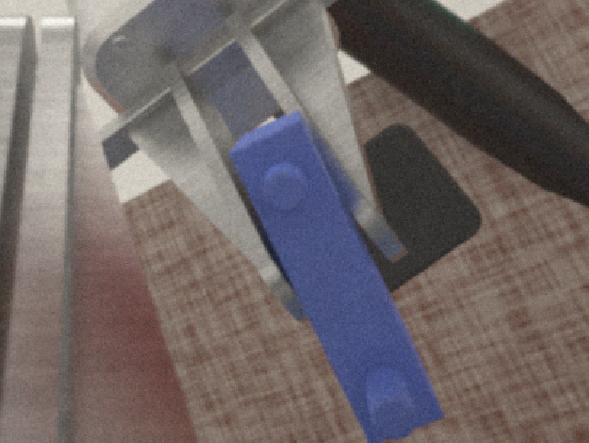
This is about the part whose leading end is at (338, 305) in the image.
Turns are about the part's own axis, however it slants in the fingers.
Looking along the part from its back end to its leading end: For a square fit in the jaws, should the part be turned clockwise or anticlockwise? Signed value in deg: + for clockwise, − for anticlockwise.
11

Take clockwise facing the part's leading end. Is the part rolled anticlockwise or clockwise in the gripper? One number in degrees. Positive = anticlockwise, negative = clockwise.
-11

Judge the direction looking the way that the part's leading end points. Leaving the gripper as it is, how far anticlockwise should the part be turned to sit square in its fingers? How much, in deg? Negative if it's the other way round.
-11

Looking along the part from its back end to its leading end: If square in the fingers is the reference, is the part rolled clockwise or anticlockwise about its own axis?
anticlockwise
